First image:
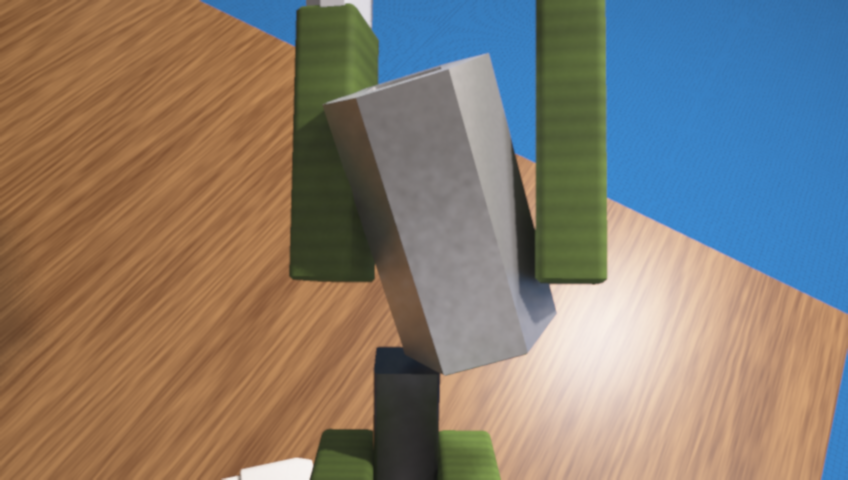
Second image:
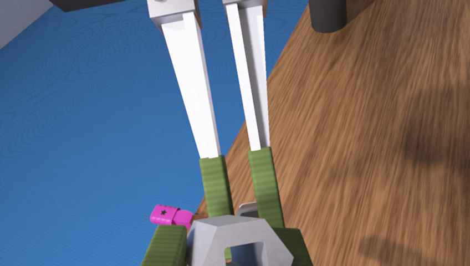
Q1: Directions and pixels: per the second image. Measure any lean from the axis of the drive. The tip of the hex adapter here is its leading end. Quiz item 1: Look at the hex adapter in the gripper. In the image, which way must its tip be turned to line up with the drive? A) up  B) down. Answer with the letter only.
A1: A
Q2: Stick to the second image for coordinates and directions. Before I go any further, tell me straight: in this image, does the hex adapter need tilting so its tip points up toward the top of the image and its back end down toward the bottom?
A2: Yes
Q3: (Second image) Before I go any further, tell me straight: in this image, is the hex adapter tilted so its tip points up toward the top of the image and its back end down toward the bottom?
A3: No
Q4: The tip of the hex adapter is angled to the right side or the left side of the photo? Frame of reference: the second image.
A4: It is angled to the left side.
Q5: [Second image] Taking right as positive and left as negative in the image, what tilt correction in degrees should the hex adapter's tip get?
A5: 17°
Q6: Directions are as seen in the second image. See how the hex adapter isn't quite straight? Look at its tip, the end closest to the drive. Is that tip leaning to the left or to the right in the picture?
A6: Left
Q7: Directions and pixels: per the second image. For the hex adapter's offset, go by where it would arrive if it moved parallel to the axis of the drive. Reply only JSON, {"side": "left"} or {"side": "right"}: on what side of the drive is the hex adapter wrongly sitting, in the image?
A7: {"side": "left"}
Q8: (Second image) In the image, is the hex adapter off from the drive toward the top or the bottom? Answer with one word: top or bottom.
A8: bottom
